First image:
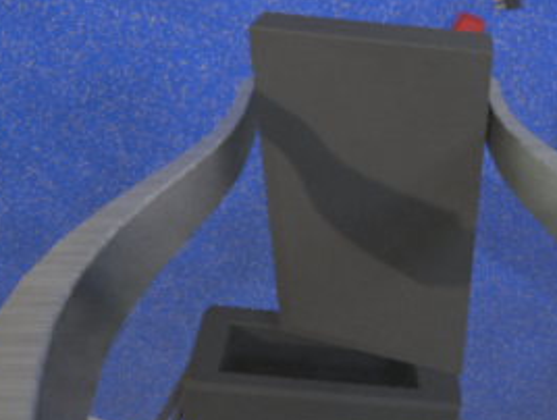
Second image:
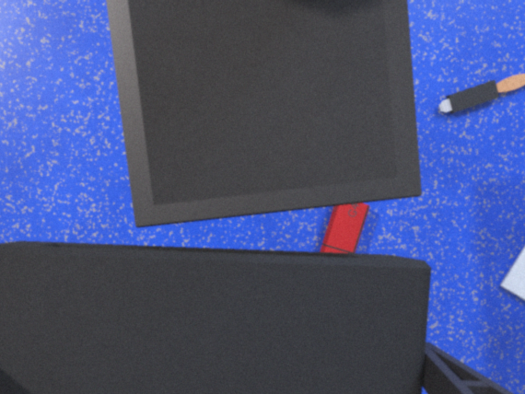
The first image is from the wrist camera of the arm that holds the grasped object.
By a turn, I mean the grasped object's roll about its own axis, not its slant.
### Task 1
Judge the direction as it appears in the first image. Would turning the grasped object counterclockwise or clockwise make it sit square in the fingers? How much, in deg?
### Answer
12° counterclockwise

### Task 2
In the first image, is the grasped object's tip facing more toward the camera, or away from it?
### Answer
away

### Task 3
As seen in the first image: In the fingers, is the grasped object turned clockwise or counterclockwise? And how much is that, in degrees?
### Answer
12° clockwise

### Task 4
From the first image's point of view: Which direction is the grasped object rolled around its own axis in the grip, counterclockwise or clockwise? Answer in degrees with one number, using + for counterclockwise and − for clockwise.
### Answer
-12
